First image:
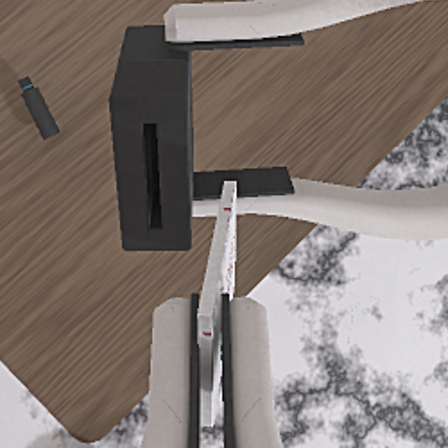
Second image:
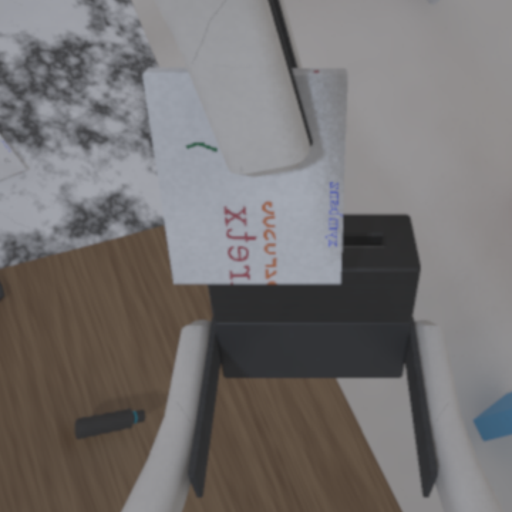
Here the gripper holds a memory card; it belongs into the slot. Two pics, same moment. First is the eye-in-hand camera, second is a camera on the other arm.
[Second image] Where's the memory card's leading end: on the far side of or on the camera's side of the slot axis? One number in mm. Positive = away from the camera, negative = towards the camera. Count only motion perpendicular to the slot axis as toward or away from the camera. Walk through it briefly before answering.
The second image: leading end at (257, 279), slot at (312, 239)
The first image: leading end at (230, 233), slot at (152, 179)
Let g be the gap along the axis, d the offset away from the second image's camera, and s the offset to the right in the second image
s ≈ -8.9 mm
In the second image it looks -5.8 mm out along the axis: 0.71 g + 0.71 d + 0.05 s = -5.8
In the first image it looks 15.3 mm across the axis (right is positive): -0.98 d - 0.2 s = 15.3
Solving: g = 6.3 mm, d = -13.8 mm
Answer: -13.8

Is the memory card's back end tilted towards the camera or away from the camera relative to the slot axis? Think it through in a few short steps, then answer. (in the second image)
Leading end at (257, 279)
10 mm back along its center line: (254, 223)
If it were straight, that would be at (253, 230)
The difference has a component of 7.3 px away from the camera
At about 5.11 px/mm, that's 7.3 / 5.11 = 1.4 mm
Its back end leans asin(1.4 / 10) = 8° that way, so its leading end points towards the camera
Answer: away

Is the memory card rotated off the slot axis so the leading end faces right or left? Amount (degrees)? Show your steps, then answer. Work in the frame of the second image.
Leading end at (257, 279)
10 mm back along its center line: (254, 223)
If it were straight, that would be at (253, 230)
The difference has a component of 1.0 px right
At about 7.38 px/mm, that's 1.0 / 7.38 = 0.1 mm
Its back end leans asin(0.1 / 10) = 1° that way, so its leading end points left
Answer: left, 1 degree

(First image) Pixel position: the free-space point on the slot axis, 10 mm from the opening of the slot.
(149, 212)

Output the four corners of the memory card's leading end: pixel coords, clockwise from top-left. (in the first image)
(224, 179), (236, 180), (235, 281), (224, 280)

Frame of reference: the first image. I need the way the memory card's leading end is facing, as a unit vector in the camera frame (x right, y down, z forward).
[0.13, -0.49, 0.86]

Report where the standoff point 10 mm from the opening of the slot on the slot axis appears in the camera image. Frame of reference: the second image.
(312, 195)

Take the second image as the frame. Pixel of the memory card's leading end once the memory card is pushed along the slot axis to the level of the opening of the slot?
(260, 306)

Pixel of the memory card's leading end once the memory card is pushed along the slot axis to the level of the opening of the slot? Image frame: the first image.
(229, 212)

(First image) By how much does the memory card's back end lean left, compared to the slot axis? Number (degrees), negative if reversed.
8

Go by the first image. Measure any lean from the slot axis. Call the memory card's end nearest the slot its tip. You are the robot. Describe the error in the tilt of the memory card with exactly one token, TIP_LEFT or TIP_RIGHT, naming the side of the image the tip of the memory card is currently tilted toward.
TIP_RIGHT

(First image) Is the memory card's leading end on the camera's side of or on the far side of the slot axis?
far side

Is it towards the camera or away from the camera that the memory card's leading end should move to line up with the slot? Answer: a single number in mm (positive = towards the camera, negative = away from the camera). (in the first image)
7.4
